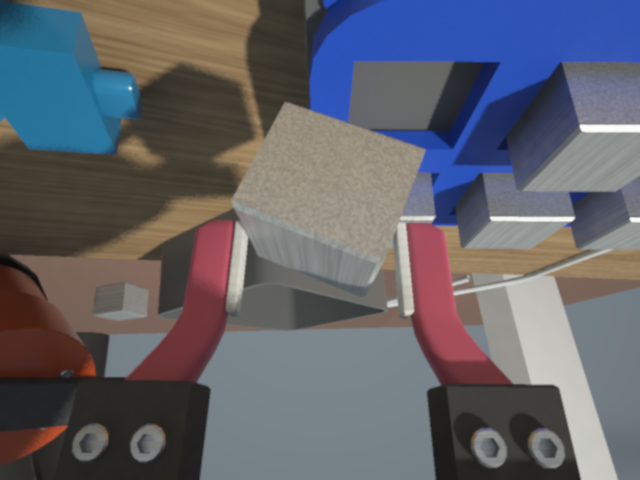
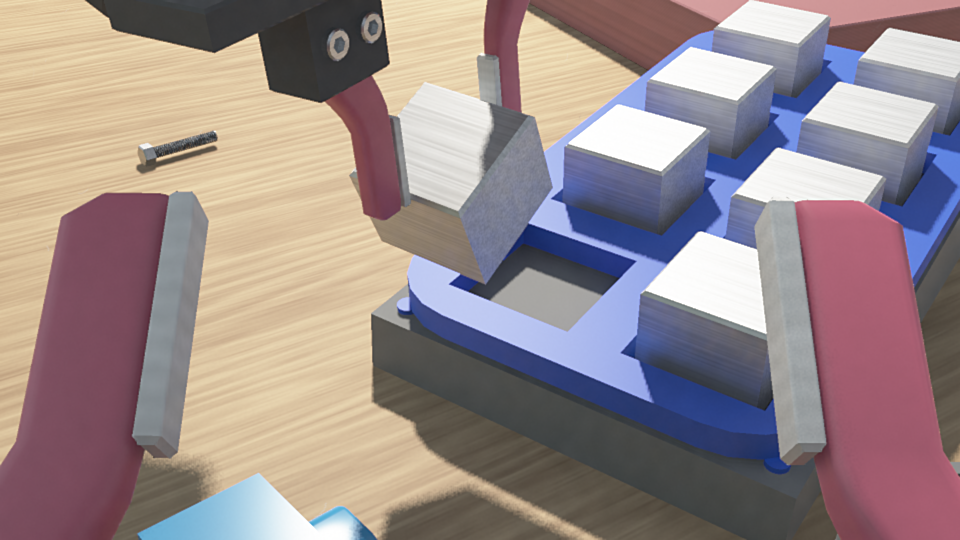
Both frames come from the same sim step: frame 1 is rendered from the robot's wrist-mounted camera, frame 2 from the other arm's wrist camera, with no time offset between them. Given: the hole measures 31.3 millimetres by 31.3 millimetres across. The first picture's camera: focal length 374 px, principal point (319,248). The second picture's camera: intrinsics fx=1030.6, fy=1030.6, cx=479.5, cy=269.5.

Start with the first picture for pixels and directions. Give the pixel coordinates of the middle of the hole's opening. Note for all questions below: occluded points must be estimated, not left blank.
(411,112)
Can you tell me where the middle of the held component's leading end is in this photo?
(349,162)
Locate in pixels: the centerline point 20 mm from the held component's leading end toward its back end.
(313,244)
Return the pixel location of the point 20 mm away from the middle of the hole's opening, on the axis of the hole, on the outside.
(417,181)
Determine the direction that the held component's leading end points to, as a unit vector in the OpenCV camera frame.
[0.38, -0.87, 0.30]
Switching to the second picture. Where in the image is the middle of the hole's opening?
(543,272)
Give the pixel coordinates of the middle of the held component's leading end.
(467,216)
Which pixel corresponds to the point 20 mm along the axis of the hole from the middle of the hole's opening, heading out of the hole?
(545,197)
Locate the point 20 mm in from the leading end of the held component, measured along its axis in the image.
(444,154)
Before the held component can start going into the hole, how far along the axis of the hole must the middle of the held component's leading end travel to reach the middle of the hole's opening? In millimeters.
20.8 mm
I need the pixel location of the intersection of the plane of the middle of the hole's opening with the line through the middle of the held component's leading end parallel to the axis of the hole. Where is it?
(470,296)
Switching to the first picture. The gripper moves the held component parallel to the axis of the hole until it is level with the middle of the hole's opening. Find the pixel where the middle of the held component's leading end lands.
(348,85)
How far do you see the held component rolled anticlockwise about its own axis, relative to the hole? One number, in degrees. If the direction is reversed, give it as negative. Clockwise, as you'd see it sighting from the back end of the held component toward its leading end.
-0.4
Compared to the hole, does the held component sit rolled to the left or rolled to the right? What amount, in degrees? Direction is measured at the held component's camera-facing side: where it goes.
Right, 0.4°
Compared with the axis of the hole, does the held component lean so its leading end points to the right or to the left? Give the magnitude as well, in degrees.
Right, 21.7°
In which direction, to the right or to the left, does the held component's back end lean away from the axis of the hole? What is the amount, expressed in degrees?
Left, 21.7°
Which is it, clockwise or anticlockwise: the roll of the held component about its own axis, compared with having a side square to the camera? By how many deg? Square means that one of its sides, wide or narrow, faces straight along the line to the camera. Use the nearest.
Anticlockwise, 8.9°
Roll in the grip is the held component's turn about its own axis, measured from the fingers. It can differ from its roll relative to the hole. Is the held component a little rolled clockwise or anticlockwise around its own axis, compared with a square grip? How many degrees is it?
Anticlockwise, 0.3°
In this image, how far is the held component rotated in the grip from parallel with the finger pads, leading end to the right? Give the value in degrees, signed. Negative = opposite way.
21.9
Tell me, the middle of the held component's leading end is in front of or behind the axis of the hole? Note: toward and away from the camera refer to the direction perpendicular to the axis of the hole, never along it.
In front
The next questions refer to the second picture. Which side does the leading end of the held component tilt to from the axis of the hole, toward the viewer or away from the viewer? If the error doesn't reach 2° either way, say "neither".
Away
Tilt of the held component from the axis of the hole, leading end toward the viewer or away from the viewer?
Away
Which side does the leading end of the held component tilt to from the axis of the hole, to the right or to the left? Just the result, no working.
Right
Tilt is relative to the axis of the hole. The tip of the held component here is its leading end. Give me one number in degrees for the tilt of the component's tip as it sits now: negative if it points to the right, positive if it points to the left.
-11.0°
